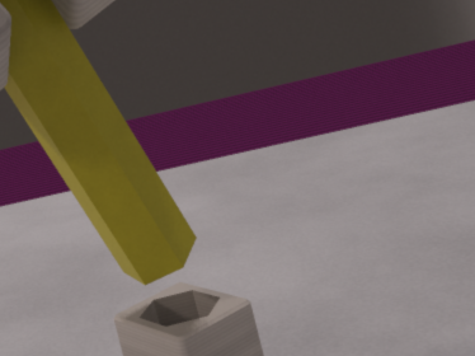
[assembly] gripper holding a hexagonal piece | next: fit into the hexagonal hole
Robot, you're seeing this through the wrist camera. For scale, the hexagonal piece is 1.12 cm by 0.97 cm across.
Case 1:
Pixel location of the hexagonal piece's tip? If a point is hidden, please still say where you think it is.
[159, 255]

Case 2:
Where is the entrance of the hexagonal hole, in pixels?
[179, 307]

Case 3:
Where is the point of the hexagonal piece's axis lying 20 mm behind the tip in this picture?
[87, 140]

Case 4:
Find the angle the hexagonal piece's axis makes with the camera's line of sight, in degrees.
57°

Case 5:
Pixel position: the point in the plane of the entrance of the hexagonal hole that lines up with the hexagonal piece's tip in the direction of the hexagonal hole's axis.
[174, 312]

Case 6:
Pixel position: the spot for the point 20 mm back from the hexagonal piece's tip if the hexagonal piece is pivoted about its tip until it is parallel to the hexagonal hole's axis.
[124, 113]

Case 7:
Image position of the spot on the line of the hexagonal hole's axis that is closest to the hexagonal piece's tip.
[165, 250]

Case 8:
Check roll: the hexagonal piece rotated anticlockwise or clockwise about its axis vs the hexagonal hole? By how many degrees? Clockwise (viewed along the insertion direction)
clockwise, 9°

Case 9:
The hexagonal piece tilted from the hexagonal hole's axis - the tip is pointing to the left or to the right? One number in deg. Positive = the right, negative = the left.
16

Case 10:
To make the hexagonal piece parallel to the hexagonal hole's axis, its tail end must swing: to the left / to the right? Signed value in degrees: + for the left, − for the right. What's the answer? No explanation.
-16

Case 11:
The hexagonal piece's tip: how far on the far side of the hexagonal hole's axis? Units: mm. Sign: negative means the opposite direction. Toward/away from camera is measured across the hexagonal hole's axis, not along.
-1

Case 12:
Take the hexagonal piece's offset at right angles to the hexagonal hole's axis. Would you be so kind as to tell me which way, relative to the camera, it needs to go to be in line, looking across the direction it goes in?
Away from the camera

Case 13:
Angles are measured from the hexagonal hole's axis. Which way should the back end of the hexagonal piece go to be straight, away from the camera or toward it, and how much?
Away from the camera, 15 degrees.

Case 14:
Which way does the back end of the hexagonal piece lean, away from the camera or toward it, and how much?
Toward the camera, 15 degrees.
